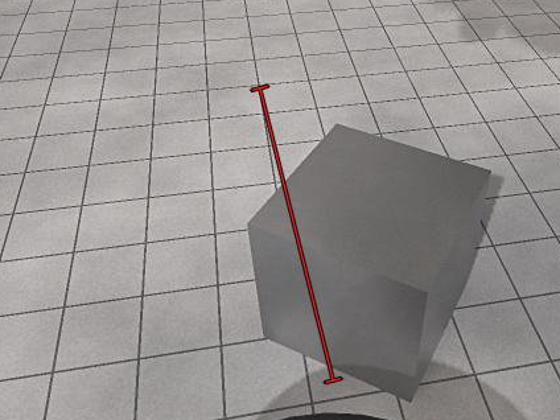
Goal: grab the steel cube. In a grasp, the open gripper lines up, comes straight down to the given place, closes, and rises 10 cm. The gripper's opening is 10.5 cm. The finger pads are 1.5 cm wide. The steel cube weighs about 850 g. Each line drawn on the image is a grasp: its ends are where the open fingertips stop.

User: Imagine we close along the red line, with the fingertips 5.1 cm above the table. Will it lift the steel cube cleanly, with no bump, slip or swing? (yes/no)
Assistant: no
